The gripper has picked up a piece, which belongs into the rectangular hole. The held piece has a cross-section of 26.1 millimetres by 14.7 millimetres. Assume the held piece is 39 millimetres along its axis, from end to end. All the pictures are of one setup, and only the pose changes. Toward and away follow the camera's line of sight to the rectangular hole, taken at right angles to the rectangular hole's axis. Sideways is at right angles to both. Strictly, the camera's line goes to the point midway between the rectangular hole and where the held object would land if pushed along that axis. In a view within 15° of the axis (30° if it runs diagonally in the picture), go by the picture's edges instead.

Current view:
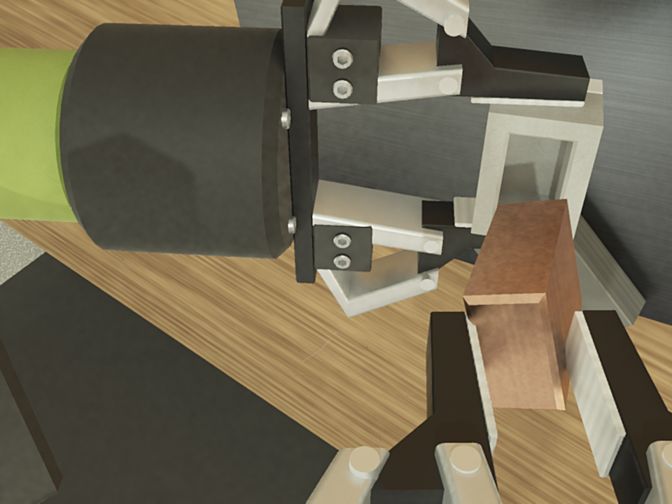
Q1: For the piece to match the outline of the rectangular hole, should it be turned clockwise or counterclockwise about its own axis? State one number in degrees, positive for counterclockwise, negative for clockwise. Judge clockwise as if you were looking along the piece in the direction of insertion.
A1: -18.6
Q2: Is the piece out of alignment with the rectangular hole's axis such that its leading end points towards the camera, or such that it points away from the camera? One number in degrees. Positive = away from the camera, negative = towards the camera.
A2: 9.3
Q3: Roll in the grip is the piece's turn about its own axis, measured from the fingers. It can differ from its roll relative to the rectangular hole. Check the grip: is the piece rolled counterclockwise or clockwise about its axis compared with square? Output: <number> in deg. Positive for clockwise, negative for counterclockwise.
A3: -15.9
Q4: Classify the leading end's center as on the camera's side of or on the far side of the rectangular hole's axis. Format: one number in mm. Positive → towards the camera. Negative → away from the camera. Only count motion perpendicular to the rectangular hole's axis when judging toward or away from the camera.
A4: 3.5
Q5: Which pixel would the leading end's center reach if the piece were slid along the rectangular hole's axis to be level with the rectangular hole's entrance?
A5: (547, 173)
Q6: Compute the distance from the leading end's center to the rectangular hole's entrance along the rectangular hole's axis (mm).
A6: 30.8 mm

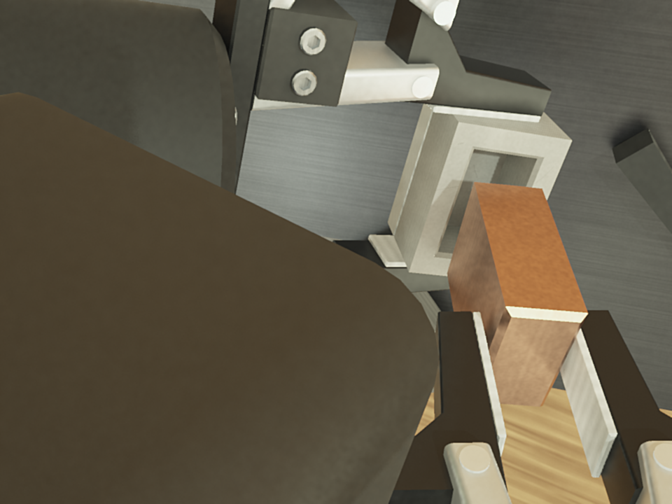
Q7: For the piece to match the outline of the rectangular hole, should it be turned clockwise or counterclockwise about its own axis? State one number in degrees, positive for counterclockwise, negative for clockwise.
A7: -6.8
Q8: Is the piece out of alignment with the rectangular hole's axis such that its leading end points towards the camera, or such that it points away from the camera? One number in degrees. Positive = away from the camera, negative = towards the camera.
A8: -1.6
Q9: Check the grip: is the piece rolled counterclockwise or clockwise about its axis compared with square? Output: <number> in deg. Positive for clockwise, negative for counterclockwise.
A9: 7.2
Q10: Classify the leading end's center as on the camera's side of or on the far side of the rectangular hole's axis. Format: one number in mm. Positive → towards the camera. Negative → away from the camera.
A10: -0.9
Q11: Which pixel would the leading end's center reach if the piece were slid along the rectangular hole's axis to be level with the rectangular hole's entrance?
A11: (482, 215)
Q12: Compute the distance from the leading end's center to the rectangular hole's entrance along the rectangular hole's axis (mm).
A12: 6.1 mm

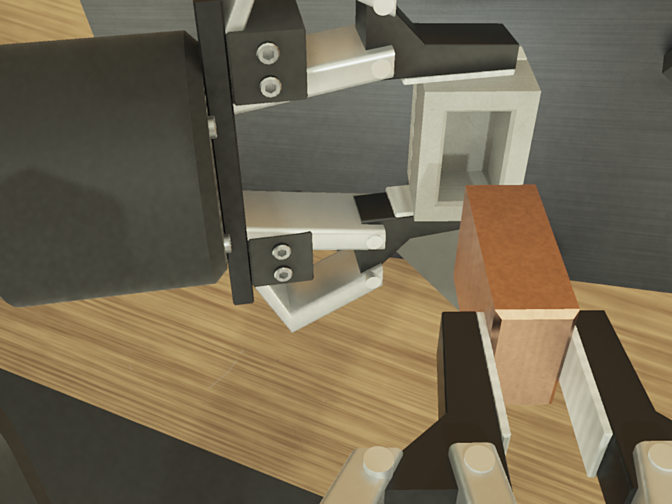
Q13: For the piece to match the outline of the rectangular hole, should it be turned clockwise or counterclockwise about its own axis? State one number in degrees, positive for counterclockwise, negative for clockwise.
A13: 0.0
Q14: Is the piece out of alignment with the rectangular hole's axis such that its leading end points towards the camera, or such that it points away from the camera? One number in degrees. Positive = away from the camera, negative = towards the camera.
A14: 0.0
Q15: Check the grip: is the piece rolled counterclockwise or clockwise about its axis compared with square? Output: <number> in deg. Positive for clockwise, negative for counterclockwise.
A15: 0.0
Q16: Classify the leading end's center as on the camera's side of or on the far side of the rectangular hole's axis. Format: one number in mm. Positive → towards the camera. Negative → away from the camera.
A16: 0.0
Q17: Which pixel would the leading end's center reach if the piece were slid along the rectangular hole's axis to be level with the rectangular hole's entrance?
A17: (473, 160)
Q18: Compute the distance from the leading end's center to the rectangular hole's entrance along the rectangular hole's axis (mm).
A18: 27.1 mm
